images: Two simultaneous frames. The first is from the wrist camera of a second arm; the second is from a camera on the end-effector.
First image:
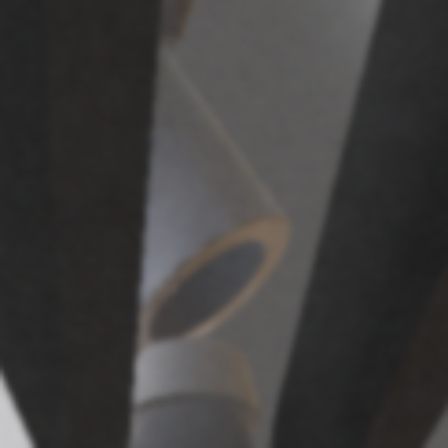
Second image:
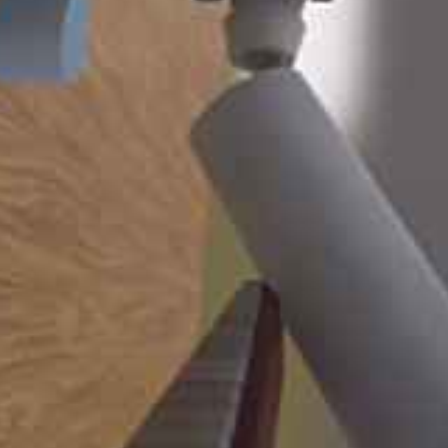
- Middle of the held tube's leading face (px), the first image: (207, 292)
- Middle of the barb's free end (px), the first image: (190, 361)
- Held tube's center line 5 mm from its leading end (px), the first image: (171, 242)
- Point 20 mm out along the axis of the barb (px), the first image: (188, 118)
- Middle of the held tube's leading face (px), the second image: (247, 109)
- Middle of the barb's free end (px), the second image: (261, 59)
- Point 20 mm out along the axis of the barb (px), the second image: (246, 225)
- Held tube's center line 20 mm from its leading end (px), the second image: (333, 255)
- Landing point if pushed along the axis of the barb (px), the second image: (251, 63)
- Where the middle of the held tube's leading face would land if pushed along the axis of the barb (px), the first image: (207, 367)

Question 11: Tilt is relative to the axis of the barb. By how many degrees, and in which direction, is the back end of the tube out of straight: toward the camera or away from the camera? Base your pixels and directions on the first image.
3.6°, toward the camera

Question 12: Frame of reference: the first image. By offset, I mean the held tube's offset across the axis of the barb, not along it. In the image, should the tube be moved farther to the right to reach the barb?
No

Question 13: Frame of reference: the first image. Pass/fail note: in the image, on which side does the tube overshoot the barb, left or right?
Right

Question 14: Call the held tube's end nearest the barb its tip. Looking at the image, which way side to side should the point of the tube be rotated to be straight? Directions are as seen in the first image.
Left

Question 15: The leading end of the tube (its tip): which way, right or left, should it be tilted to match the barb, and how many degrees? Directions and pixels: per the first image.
Left, 33.5°

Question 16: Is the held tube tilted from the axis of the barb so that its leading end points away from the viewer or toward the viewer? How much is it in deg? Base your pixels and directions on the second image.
6.6° away

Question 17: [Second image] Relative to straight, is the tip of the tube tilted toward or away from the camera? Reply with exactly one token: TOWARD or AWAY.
AWAY

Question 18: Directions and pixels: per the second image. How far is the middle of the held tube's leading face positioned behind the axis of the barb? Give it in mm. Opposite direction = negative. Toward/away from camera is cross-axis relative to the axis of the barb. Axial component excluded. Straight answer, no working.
1.2
